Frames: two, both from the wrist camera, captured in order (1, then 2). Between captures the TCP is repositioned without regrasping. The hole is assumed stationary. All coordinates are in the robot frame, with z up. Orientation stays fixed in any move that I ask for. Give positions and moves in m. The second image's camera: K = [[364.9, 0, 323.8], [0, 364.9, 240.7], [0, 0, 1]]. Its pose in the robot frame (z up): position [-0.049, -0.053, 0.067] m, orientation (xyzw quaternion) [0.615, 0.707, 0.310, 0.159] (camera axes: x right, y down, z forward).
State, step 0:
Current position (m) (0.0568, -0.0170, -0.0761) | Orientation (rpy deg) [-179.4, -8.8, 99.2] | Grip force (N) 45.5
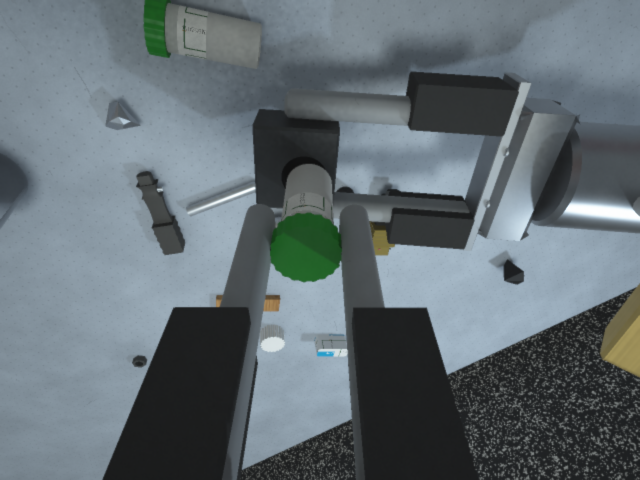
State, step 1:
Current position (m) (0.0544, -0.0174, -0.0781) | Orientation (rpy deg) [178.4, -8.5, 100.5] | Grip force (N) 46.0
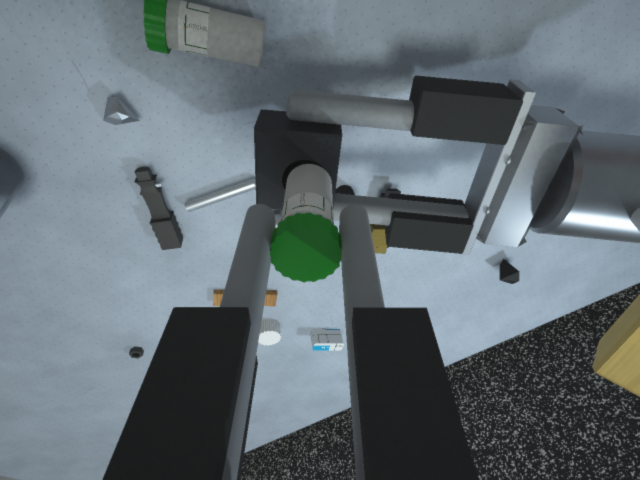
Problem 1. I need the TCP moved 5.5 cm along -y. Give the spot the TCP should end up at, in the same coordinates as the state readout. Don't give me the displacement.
(0.0544, -0.0724, -0.0781)
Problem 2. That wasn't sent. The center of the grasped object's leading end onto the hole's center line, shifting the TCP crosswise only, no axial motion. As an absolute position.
(0.0539, -0.0199, -0.0785)
